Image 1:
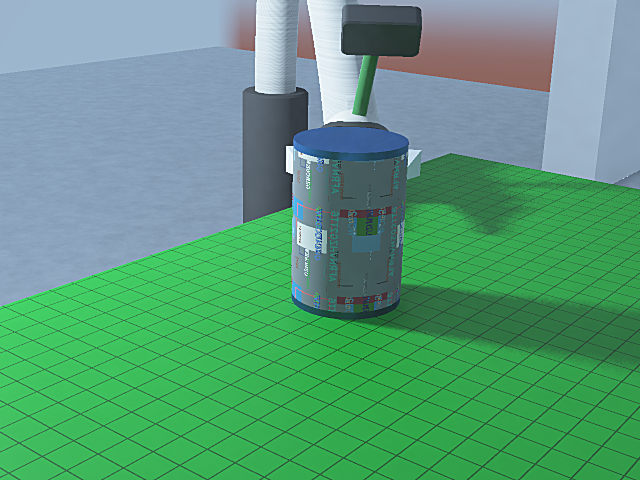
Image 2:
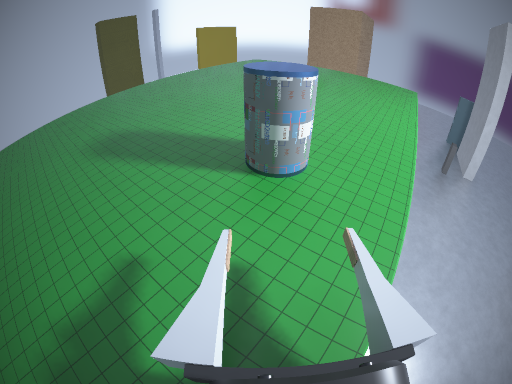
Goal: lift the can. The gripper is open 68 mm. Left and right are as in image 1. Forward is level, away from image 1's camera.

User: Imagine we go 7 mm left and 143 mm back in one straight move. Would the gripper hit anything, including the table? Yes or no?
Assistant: Yes
